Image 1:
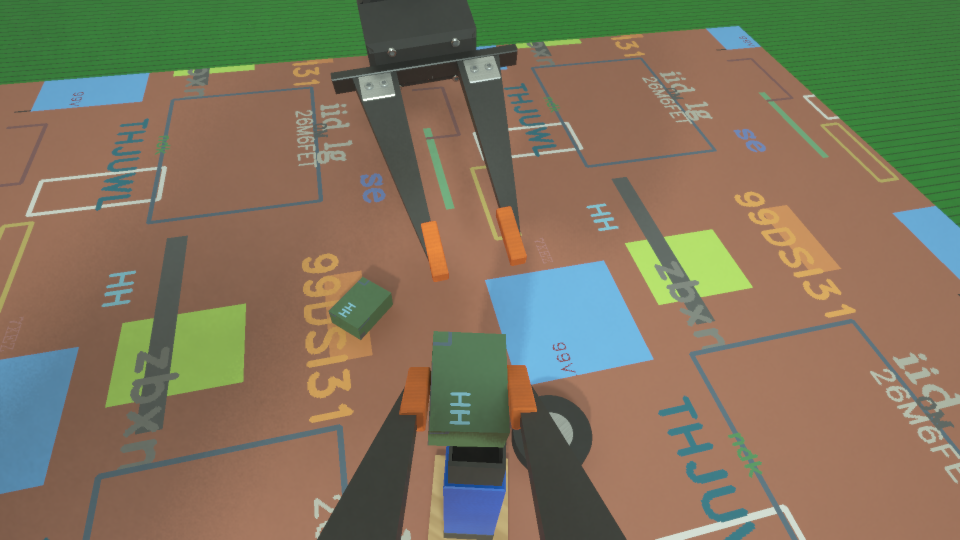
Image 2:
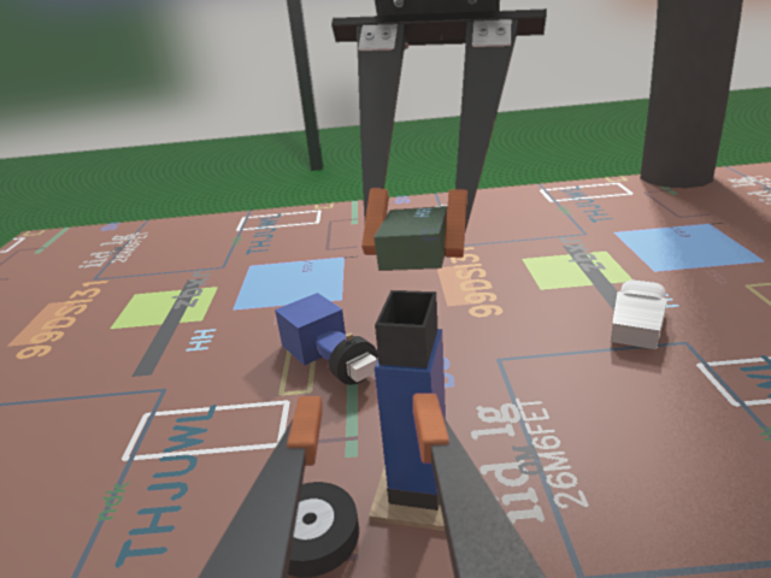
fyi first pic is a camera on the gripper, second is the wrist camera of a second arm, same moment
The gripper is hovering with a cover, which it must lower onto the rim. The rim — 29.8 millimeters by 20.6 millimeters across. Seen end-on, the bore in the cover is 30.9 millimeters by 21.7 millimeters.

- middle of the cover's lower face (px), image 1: (466, 396)
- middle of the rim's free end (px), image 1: (478, 426)
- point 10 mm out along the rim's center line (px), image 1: (479, 415)
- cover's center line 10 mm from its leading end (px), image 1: (468, 384)
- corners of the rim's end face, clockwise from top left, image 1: (453, 388), (506, 391), (506, 468), (447, 465)
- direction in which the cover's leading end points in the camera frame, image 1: [-0.10, 0.58, 0.81]
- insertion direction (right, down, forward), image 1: [-0.05, 0.63, 0.78]
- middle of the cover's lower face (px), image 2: (416, 253)
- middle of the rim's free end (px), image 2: (406, 307)
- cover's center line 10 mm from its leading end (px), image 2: (413, 229)
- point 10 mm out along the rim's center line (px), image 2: (405, 286)
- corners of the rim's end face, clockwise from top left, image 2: (390, 289), (436, 291), (424, 327), (374, 324)
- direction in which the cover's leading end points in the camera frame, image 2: [0.13, 0.90, 0.41]
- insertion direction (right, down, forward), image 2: [0.08, 0.88, 0.47]
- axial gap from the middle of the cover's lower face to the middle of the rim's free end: 2.5 cm
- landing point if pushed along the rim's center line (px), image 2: (419, 308)
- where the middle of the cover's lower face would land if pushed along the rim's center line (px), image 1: (464, 426)
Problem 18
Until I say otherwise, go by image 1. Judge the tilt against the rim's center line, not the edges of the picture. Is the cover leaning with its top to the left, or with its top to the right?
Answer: Top to the right
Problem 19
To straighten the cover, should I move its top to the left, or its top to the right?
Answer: Top to the left
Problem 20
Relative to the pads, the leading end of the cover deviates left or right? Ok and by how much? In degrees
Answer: left, 5°
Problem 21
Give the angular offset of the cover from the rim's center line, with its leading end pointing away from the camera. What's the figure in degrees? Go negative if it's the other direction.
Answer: 3
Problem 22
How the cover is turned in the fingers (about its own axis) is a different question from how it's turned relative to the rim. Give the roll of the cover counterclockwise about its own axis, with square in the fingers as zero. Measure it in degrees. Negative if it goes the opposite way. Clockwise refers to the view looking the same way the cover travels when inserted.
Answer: -1
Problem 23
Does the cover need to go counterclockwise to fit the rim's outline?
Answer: No
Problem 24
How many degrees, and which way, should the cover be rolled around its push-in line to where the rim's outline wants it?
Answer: 3° clockwise.
